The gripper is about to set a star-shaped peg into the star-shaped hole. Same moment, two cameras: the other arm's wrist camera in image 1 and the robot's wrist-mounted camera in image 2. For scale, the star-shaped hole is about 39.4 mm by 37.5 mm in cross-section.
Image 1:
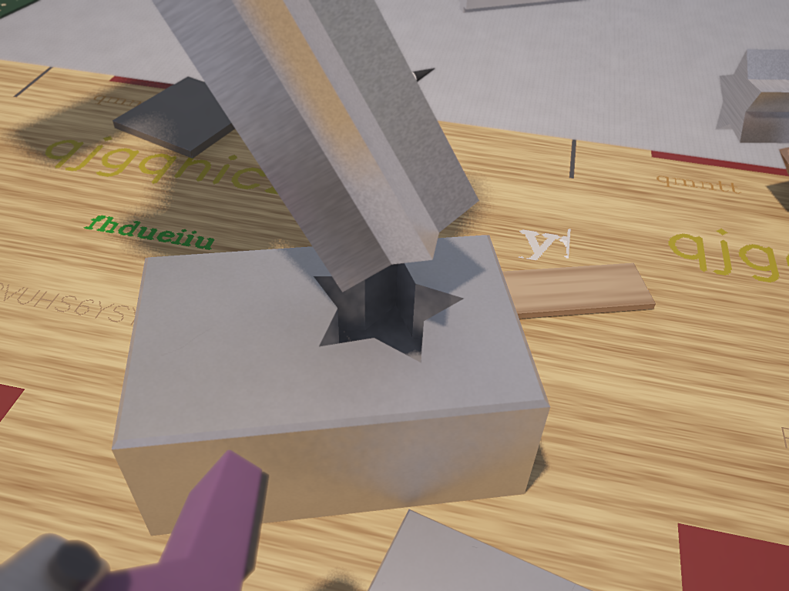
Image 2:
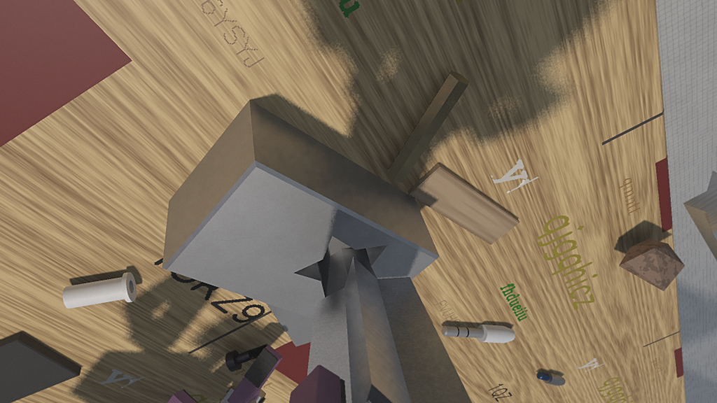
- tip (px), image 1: (403, 240)
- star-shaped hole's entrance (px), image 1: (383, 304)
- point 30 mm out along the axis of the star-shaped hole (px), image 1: (385, 209)
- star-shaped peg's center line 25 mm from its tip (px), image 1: (349, 148)
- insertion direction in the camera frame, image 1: [-0.03, 0.71, 0.70]
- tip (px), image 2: (366, 304)
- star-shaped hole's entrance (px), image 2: (344, 268)
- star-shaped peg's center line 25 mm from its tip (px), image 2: (371, 330)
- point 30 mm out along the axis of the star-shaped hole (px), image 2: (358, 330)
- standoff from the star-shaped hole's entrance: 18 mm
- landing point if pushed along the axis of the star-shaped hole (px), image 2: (357, 268)
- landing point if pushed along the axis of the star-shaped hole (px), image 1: (400, 295)
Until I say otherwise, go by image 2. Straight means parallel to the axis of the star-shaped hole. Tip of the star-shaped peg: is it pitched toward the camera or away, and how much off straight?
Away, 35°
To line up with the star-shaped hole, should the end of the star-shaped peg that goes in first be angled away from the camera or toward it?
toward
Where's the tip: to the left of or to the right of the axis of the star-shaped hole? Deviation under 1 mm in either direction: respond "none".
right
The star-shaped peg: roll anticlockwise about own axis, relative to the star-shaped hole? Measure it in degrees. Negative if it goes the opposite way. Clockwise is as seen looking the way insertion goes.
-1
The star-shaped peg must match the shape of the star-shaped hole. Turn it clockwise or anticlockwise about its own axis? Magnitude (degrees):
anticlockwise, 1°
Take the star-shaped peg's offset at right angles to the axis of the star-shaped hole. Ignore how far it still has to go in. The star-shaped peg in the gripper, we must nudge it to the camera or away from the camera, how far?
To the camera, 2 mm.
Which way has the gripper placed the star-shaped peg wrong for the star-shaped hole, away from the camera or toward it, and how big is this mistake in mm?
Away from the camera, 2 mm.
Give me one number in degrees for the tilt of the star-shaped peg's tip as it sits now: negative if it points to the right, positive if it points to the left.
-2°
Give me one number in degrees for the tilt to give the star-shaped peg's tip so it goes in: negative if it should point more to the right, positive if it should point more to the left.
+2°
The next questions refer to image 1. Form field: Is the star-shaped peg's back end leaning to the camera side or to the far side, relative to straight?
The back end leans 17° to the far side.
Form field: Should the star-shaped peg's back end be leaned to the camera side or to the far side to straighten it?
The back end should be leaned 17° to the camera side.
